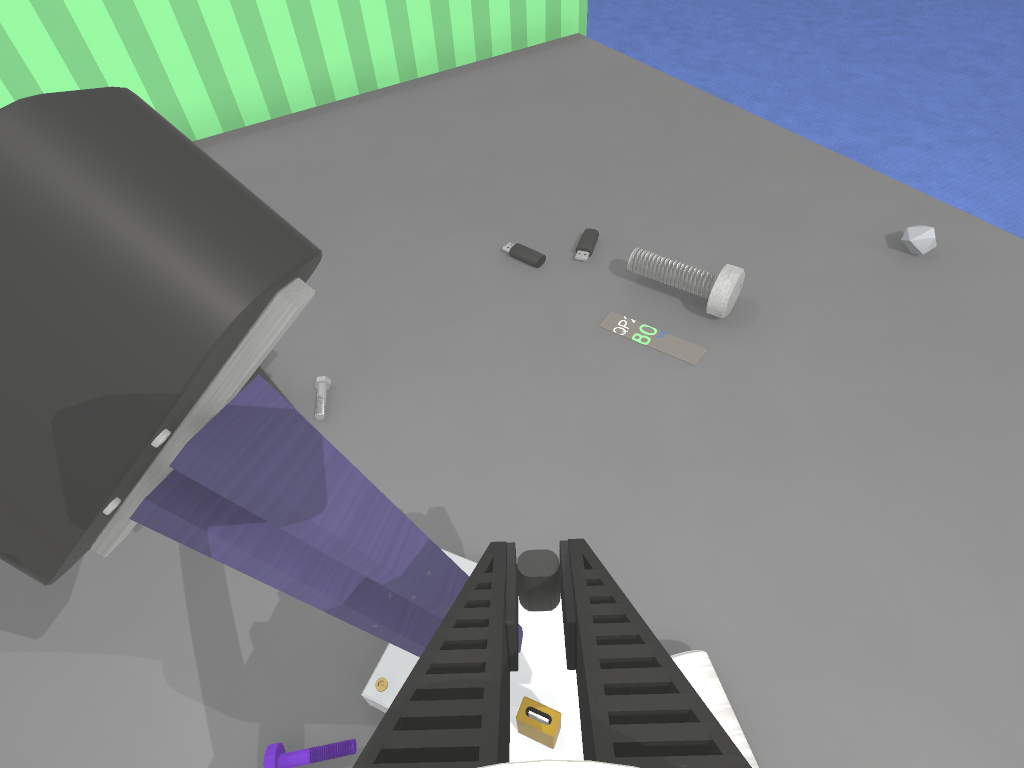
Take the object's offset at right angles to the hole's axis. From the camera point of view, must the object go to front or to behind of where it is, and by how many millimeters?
To front, 19 mm
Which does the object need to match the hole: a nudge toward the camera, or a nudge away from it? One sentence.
It needs a nudge toward the camera.
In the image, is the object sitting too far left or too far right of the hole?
Right
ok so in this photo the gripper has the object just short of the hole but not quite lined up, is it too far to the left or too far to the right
too far to the right
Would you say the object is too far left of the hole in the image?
No
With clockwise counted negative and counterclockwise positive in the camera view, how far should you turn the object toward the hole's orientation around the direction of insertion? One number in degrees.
-24°
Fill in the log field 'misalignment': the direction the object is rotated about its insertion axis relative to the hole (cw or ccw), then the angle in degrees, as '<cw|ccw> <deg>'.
ccw 24
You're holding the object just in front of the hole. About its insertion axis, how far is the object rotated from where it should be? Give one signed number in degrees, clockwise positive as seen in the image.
-24°
